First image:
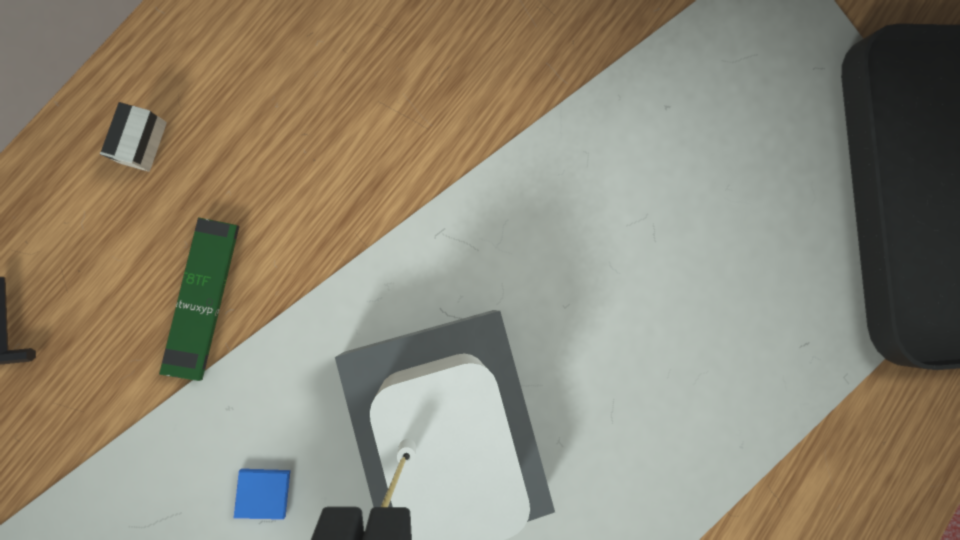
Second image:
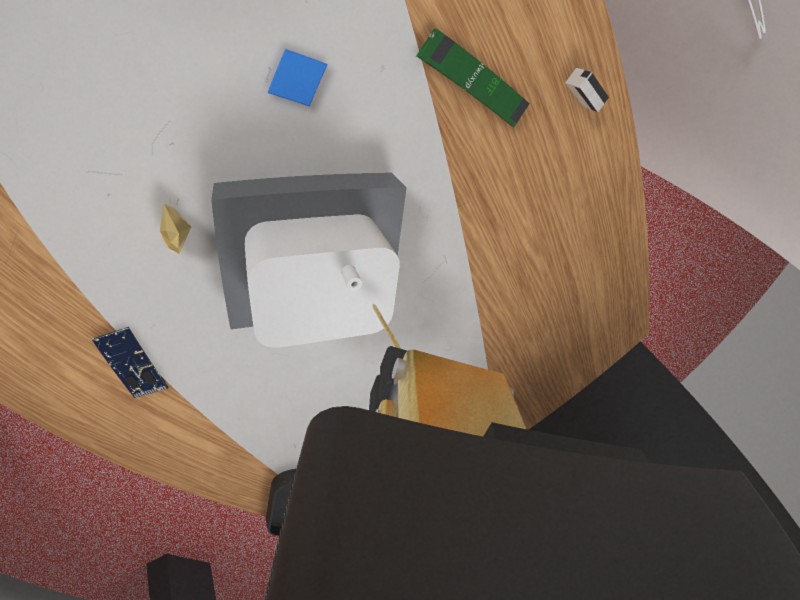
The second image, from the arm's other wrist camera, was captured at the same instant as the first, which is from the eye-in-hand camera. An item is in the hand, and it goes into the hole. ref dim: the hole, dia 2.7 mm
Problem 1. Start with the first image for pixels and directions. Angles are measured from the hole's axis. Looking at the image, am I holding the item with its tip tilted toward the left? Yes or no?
No
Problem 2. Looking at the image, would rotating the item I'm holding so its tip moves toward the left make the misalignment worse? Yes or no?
No
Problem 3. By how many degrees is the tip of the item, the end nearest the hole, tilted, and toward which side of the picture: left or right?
6.1° to the right
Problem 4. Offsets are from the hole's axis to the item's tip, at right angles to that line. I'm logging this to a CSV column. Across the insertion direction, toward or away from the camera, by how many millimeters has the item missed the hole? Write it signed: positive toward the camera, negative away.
4.0
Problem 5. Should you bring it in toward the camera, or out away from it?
Out away from it
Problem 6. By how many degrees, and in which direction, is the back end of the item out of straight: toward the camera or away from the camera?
4.6°, away from the camera
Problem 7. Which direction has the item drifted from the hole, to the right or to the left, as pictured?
It has drifted to the left.
